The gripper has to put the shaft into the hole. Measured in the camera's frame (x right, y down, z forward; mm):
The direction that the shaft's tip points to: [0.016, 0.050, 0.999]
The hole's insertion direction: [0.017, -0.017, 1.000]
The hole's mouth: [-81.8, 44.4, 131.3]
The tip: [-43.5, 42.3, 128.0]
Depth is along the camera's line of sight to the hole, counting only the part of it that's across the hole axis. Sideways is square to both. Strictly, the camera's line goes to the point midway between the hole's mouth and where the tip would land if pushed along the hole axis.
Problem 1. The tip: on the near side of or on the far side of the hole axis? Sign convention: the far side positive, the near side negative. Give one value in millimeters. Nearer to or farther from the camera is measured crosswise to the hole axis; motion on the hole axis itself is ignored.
-32.6

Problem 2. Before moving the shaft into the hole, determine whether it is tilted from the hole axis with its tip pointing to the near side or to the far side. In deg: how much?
Far side, 2°

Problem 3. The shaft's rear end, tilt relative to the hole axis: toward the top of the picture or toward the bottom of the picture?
Up
